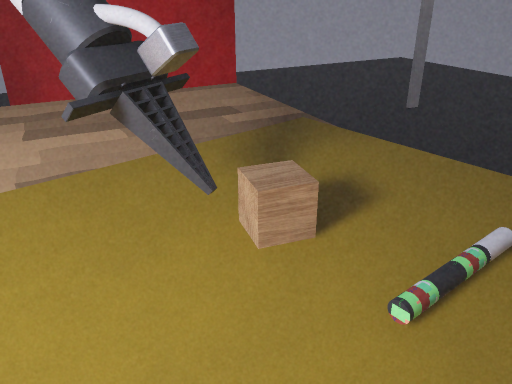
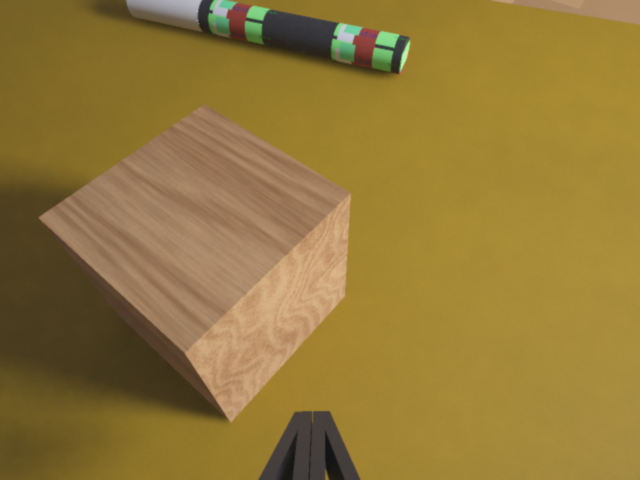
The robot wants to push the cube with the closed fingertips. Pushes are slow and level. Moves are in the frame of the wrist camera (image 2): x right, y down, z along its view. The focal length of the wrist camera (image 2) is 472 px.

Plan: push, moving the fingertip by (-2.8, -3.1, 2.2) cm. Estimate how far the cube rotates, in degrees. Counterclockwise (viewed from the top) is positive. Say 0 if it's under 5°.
-15
